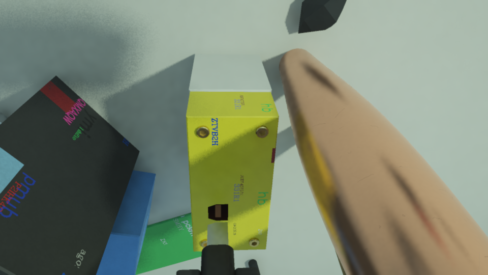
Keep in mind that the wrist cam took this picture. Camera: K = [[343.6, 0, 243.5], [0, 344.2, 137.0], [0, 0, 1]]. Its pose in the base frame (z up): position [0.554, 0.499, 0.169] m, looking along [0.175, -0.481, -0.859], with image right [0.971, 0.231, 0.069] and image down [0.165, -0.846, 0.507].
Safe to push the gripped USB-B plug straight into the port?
Yes. It's lined up and straight, so push it straight in.
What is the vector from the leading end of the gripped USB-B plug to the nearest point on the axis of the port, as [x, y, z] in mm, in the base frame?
[0.2, 0.2, 0.0]
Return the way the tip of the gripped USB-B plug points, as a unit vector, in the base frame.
[0.00, 0.00, -1.00]
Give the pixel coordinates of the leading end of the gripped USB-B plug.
[217, 229]
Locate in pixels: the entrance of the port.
[218, 212]
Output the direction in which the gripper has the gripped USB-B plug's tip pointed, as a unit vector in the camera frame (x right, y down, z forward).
[-0.07, -0.51, 0.86]
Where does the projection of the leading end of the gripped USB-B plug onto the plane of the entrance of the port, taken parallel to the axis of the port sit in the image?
[217, 212]
